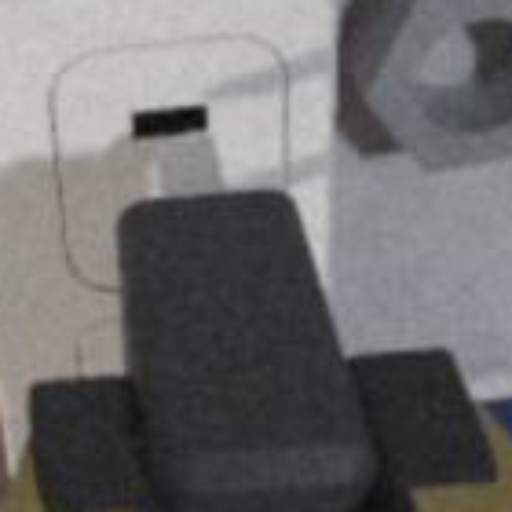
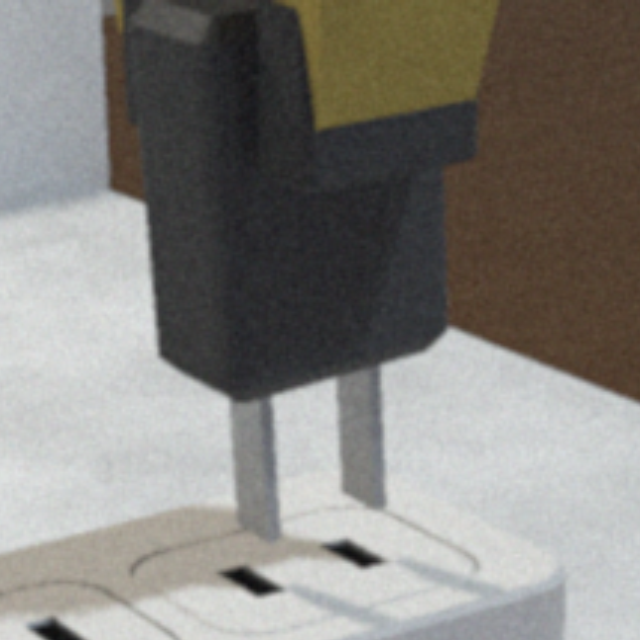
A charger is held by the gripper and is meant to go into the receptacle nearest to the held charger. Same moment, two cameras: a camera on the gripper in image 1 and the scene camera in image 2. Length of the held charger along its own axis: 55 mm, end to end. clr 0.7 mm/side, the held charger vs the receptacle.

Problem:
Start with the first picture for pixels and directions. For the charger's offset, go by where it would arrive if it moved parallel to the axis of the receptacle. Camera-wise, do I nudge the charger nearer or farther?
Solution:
farther

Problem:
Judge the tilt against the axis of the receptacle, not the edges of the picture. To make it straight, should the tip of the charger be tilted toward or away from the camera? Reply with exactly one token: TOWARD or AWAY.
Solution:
AWAY

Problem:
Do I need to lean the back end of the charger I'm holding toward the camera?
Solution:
Yes.

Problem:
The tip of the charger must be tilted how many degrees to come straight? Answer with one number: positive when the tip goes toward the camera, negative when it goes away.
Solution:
-2.8°

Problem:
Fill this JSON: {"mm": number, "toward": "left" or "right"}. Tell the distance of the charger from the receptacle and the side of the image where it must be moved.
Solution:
{"mm": 0.8, "toward": "left"}

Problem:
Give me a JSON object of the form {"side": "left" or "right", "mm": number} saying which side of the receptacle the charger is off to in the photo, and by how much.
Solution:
{"side": "right", "mm": 0.8}
